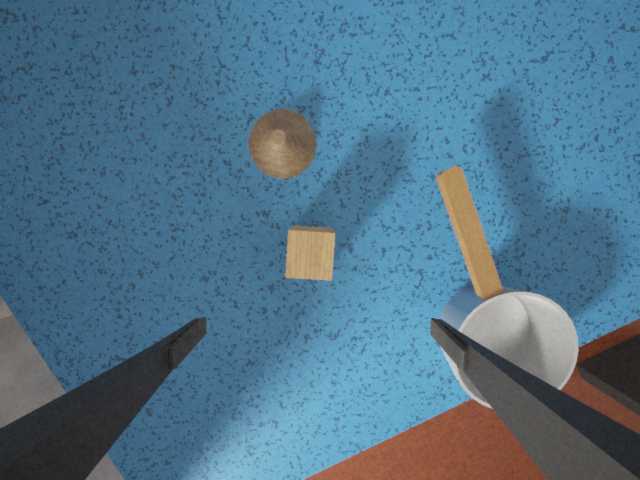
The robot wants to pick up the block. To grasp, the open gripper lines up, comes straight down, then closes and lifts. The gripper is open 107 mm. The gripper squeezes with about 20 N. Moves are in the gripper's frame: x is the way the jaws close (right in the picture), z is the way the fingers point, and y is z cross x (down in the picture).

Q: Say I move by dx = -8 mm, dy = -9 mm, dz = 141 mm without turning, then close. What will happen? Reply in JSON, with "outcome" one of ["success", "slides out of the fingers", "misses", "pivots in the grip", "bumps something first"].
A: {"outcome": "misses"}

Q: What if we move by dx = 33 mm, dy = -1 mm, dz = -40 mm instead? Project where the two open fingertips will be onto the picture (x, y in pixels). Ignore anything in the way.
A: (257, 369) and (569, 370)

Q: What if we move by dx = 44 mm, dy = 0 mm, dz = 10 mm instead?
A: (300, 317) and (509, 319)
